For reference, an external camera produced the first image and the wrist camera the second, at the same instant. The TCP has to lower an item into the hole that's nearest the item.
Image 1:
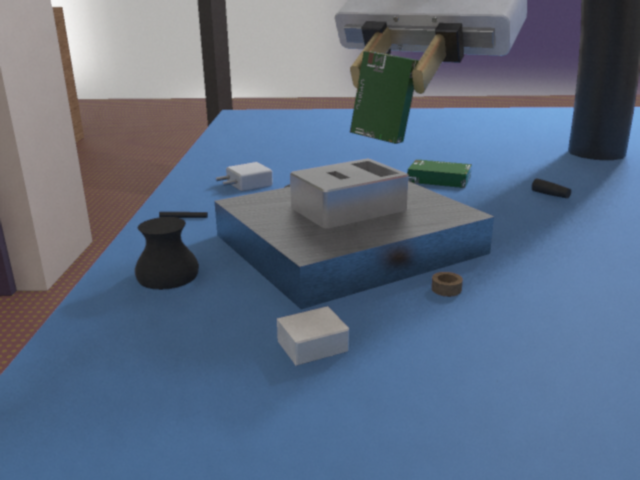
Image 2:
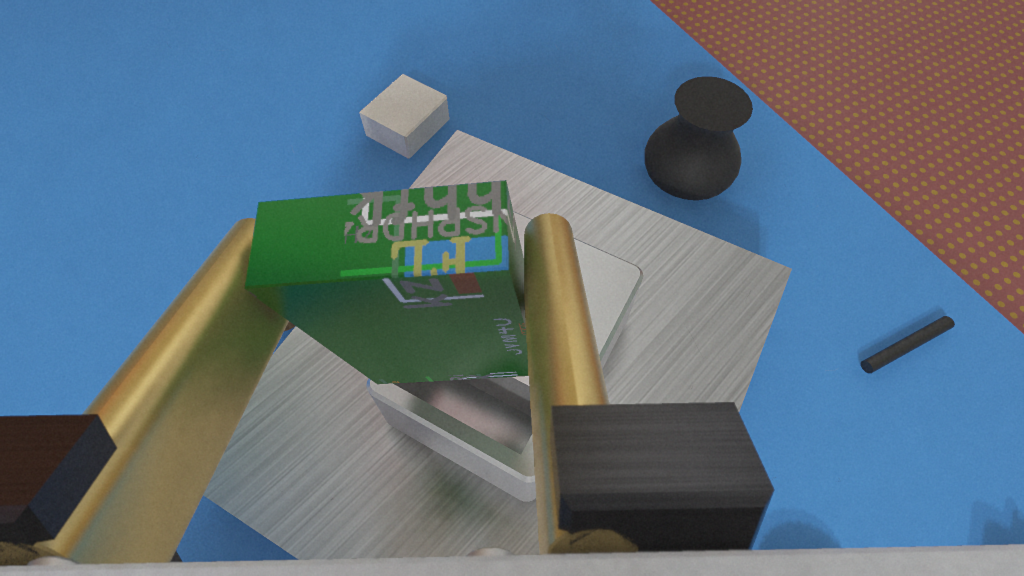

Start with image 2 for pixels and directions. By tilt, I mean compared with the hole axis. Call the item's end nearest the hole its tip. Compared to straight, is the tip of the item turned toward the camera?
No
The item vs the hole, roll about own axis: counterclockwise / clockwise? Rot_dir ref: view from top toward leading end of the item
counterclockwise
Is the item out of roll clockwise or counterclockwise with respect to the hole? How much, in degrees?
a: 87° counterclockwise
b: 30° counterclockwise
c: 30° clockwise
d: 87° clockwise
b
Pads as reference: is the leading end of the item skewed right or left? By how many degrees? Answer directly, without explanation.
right, 7°
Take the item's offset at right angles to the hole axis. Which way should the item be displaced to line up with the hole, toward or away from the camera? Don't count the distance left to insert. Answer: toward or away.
toward
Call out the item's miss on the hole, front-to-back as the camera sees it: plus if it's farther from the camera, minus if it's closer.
+1.2 mm
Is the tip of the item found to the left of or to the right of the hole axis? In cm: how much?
left, 0.12 cm
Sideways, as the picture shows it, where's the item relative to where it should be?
Too far left
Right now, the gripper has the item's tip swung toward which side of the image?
Right
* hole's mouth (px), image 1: (374, 168)
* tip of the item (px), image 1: (376, 137)
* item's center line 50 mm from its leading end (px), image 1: (388, 74)
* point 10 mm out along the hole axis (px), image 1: (374, 156)
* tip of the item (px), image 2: (457, 350)
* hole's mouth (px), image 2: (469, 389)
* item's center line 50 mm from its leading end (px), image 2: (401, 270)
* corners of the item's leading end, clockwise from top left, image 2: (381, 326), (536, 316), (539, 375), (377, 384)
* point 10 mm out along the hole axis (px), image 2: (467, 377)
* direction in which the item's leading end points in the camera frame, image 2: [0.11, 0.38, 0.92]
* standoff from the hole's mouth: 2.64 cm
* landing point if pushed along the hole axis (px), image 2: (464, 386)
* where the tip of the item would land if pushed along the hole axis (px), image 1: (375, 169)
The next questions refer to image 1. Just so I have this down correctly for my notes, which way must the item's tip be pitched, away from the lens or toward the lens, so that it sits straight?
Away
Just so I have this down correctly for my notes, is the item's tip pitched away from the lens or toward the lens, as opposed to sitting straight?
Toward
